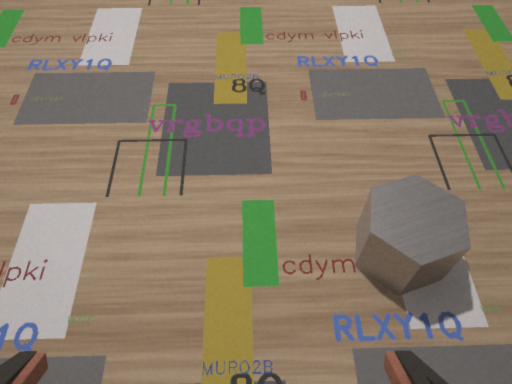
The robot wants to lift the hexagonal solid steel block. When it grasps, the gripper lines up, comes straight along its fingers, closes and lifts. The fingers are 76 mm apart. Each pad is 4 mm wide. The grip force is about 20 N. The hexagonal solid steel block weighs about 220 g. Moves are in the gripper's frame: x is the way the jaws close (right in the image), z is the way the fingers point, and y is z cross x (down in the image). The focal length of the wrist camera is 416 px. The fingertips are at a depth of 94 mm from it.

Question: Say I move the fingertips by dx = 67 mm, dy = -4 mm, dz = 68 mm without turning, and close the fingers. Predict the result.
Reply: It's held firmly, and lifts cleanly.
